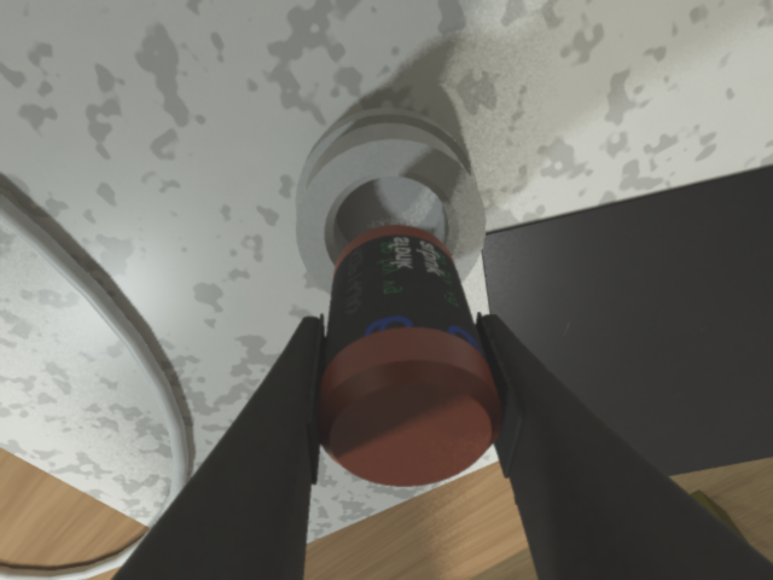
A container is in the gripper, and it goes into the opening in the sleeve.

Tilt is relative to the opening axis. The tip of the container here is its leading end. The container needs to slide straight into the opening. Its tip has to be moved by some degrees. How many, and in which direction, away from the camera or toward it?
2 degrees, away from the camera.
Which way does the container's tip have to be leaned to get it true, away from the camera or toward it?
Away
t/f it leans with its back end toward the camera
false
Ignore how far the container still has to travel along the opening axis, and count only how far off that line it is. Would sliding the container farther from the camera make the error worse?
Yes
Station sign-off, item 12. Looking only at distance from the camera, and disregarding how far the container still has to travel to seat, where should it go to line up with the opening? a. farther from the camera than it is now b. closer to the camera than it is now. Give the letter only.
b
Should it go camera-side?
Yes.
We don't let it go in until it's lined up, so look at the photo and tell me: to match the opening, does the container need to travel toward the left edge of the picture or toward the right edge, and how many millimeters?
Toward the right edge, 0.7 mm
